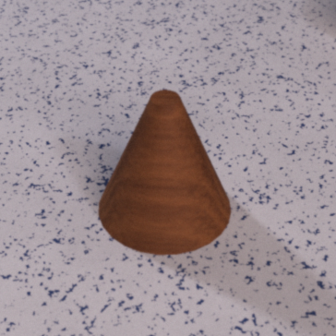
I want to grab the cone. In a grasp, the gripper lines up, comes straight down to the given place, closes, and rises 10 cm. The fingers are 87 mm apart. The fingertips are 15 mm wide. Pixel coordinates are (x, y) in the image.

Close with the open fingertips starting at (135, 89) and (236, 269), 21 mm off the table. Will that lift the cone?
Yes.
